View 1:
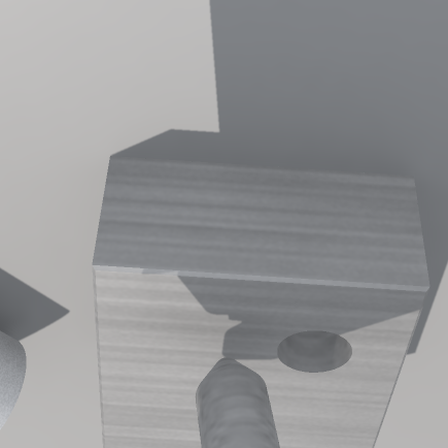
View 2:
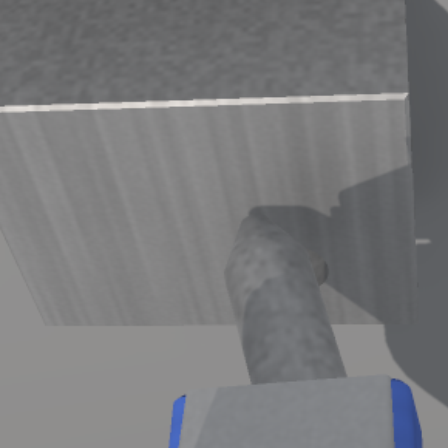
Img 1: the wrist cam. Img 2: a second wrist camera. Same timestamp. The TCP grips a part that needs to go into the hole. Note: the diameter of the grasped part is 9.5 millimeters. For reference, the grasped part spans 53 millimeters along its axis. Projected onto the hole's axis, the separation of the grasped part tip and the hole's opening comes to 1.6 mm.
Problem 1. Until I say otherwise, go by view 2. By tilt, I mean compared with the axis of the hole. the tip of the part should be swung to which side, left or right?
right
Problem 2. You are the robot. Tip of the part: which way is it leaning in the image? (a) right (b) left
b
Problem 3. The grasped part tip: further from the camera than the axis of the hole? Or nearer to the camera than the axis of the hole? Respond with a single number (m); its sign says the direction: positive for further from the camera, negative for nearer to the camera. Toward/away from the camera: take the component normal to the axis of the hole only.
-0.011
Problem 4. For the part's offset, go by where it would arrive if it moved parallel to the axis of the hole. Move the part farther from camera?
Yes
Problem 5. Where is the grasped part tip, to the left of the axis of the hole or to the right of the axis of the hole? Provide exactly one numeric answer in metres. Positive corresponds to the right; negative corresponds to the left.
-0.004
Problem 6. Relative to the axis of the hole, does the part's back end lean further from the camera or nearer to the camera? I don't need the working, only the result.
further
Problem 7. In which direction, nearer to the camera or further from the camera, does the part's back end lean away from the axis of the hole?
further
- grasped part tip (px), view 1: [226, 365]
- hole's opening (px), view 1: [314, 352]
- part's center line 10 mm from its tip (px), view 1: [235, 418]
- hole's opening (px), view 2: [286, 269]
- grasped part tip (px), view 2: [253, 221]
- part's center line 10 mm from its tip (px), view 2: [276, 301]
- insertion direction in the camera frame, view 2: [0.07, -0.68, 0.73]
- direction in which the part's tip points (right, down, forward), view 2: [-0.25, -0.73, 0.64]
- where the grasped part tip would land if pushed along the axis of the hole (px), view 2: [254, 209]
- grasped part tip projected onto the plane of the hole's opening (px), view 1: [226, 355]
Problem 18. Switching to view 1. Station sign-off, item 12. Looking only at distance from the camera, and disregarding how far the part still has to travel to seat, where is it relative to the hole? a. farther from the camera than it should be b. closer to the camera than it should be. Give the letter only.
a
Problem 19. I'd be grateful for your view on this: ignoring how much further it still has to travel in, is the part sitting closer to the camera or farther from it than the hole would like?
farther
